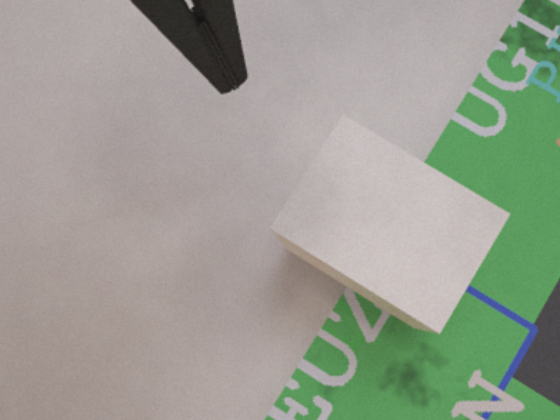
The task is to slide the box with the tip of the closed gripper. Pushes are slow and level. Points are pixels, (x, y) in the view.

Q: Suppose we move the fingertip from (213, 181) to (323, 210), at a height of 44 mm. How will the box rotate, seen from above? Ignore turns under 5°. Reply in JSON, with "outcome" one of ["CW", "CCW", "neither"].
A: {"outcome": "neither"}
